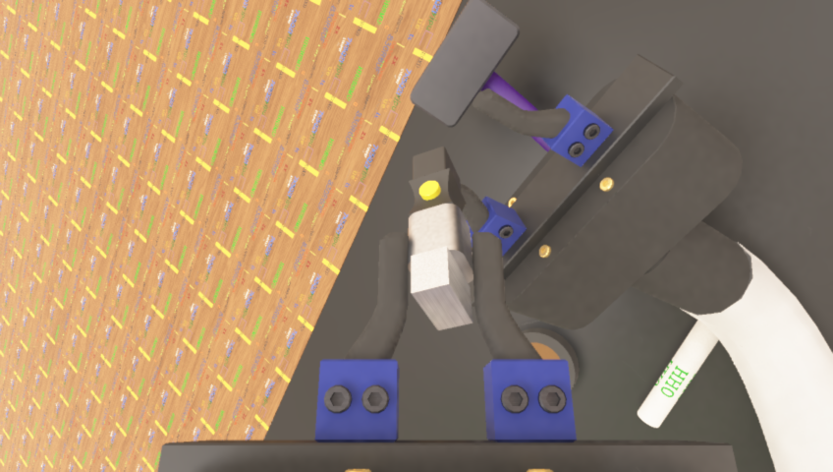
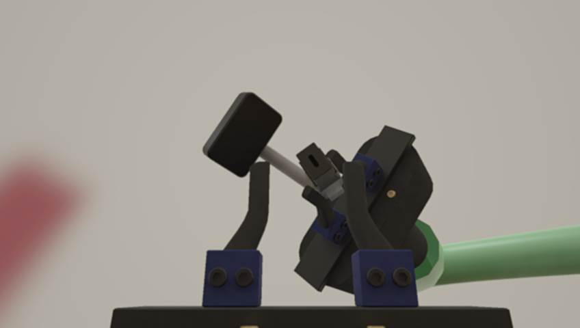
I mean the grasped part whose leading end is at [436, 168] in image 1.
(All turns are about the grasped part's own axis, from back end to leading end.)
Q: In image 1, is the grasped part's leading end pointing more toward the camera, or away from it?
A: away

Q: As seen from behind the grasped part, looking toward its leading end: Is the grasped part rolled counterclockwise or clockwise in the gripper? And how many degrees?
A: 22.7° counterclockwise

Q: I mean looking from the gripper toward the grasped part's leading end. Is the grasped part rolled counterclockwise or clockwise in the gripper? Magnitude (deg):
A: 22.7° counterclockwise
